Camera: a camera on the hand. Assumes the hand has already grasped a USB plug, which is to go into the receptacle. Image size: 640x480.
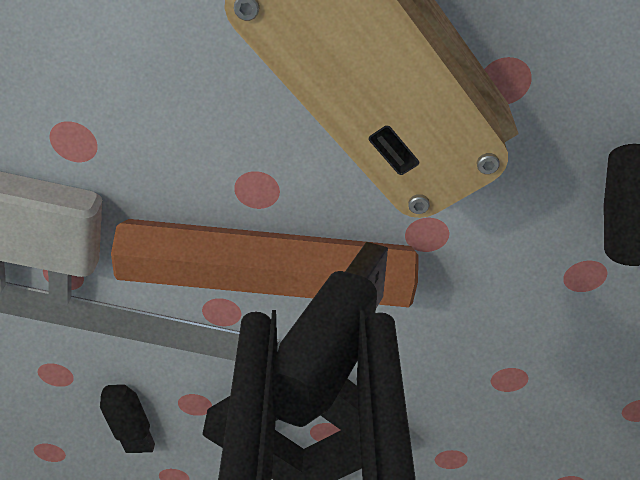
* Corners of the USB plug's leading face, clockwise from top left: (366, 240), (388, 246), (383, 297), (362, 291)
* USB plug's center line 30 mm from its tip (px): (311, 367)
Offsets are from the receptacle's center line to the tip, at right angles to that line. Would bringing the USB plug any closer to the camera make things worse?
No
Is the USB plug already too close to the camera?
No
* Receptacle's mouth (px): (394, 150)
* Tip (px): (374, 269)
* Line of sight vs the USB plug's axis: 38 degrees
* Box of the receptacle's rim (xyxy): [369, 126, 418, 174]
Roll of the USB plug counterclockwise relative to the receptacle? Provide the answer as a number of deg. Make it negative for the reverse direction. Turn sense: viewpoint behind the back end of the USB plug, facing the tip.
-39
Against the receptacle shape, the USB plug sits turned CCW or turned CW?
CW
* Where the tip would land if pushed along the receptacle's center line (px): (371, 155)
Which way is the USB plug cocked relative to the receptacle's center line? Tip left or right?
Right
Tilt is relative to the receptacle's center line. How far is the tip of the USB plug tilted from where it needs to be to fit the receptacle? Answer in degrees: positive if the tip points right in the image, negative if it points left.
+20°
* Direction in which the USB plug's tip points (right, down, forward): [0.40, -0.49, 0.78]
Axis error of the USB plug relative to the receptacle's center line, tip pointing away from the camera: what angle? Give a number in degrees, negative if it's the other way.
+9
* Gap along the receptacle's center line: 41.2 mm
